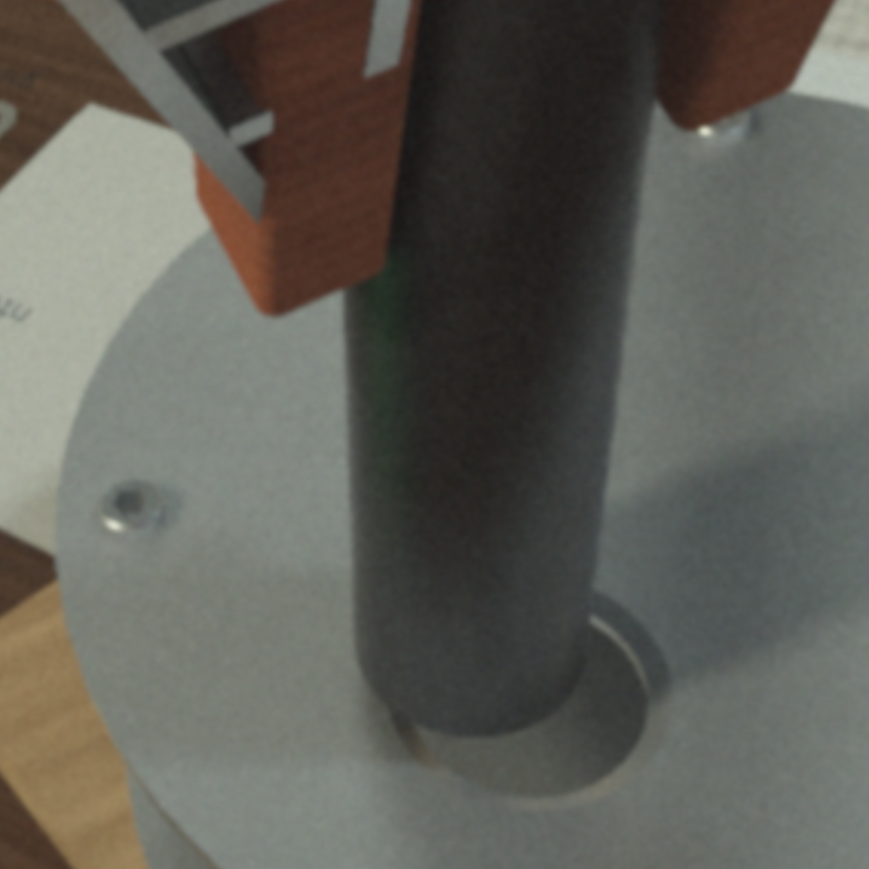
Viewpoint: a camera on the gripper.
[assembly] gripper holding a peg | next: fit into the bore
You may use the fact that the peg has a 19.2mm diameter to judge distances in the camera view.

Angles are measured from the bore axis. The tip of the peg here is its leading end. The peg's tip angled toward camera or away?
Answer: toward
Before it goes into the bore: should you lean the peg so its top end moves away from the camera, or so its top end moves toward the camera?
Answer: toward
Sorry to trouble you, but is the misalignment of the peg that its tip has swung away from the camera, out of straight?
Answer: No
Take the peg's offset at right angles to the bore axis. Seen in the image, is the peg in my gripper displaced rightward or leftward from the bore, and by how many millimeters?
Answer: Leftward, 4.7 mm
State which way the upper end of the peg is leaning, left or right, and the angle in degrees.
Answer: Right, 3 degrees
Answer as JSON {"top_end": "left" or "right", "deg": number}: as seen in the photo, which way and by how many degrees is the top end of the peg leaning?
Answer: {"top_end": "right", "deg": 3}
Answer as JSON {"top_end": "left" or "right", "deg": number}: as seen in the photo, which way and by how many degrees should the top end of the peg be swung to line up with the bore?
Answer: {"top_end": "left", "deg": 3}
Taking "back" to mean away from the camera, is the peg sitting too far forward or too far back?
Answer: too far back
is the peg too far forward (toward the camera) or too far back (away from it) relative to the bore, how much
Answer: too far back, 2.4 mm
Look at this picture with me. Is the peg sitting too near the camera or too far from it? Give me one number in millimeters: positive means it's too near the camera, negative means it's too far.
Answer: -2.4 mm
